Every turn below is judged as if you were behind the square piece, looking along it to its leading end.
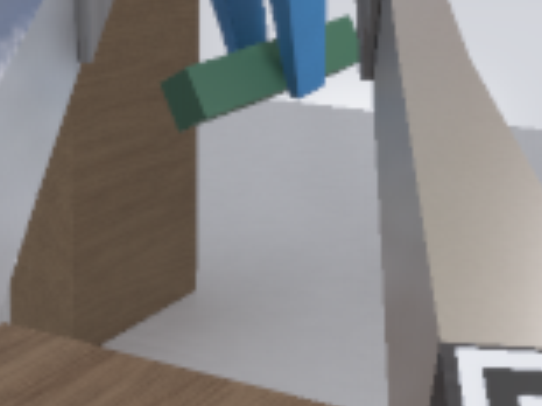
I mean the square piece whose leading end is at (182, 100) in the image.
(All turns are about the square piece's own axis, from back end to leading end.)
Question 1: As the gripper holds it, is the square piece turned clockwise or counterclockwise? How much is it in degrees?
clockwise, 28°
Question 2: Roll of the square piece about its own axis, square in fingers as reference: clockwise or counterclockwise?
clockwise
